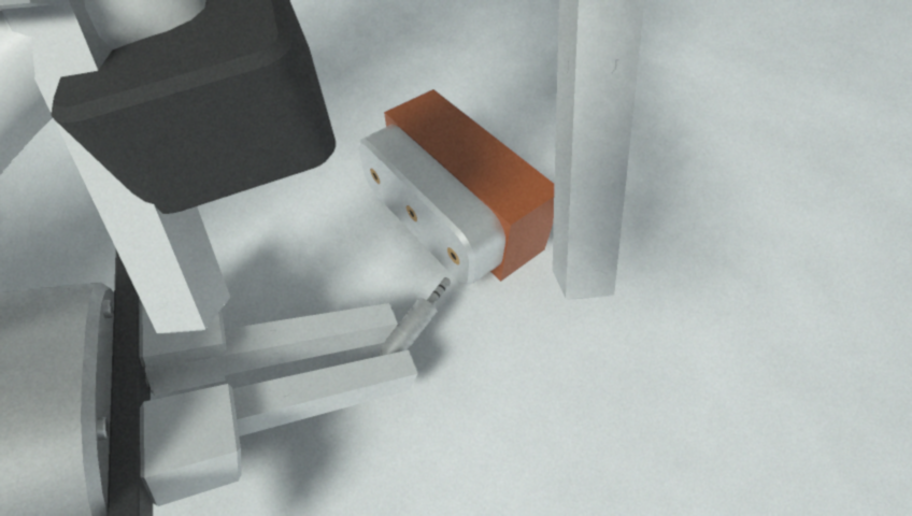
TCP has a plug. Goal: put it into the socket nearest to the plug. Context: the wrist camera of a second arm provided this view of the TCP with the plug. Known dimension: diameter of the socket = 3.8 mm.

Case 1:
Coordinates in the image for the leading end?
x=448, y=279
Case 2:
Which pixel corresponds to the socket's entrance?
x=453, y=256
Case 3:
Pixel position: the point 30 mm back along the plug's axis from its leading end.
x=402, y=337
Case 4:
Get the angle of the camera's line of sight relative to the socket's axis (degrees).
69°
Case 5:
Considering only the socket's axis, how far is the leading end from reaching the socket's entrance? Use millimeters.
7.4 mm
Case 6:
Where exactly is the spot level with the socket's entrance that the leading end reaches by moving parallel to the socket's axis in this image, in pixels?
x=461, y=270
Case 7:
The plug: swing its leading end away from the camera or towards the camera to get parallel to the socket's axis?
Towards
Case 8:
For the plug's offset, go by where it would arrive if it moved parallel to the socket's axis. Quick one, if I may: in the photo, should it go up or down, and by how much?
Up, 6.7 mm
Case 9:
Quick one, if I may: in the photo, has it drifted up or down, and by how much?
Down, 6.7 mm
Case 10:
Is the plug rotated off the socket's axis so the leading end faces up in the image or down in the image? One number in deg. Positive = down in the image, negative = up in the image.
-16
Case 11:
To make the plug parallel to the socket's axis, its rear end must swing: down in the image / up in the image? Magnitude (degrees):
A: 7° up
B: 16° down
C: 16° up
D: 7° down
C
